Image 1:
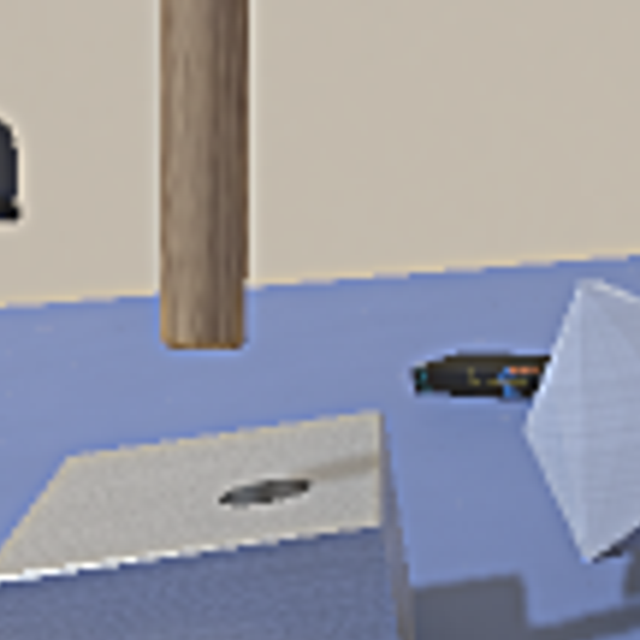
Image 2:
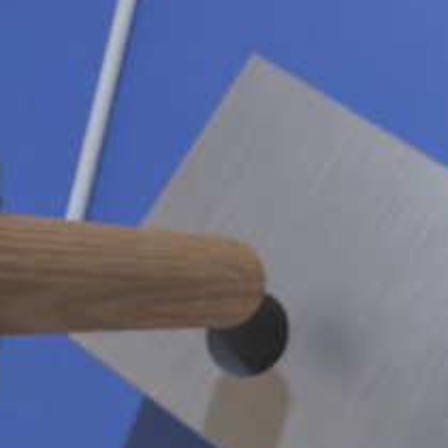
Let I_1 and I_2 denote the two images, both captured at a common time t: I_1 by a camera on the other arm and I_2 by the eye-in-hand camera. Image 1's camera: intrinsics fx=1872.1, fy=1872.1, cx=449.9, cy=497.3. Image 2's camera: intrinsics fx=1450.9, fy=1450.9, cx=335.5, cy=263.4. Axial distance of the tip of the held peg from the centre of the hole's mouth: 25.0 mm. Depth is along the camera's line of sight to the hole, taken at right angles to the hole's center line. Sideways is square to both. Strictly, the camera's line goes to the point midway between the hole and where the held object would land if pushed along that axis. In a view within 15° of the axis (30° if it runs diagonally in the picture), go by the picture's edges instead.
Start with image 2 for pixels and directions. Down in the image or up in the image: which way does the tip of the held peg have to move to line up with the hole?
down
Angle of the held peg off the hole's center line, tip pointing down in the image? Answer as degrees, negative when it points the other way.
-10
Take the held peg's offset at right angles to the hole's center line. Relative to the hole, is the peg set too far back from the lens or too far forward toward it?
Too far forward toward the lens, 3.9 mm.
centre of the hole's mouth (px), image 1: (266, 491)
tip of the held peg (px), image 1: (203, 347)
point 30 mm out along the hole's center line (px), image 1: (234, 314)
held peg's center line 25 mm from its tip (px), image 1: (204, 193)
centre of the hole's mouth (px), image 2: (247, 332)
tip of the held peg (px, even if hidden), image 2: (226, 282)
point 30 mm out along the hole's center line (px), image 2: (176, 299)
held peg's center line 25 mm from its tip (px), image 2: (155, 279)
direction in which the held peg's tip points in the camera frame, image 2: [0.33, 0.03, 0.94]
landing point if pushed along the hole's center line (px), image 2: (281, 311)
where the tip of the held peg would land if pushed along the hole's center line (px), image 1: (229, 492)
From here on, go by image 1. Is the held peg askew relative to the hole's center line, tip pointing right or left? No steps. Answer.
left
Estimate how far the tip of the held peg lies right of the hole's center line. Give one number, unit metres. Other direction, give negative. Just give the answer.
-0.0060
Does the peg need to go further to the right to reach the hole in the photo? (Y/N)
Y
